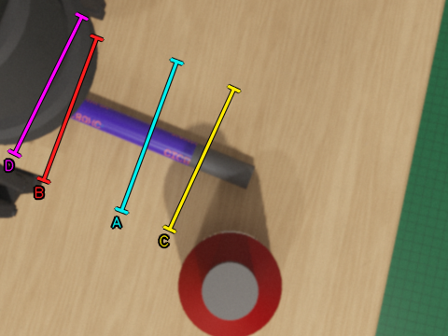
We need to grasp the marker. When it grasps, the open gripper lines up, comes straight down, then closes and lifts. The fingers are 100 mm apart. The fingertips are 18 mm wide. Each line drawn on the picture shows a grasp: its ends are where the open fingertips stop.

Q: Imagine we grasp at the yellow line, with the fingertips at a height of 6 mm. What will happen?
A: It's held firmly, and lifts cleanly.
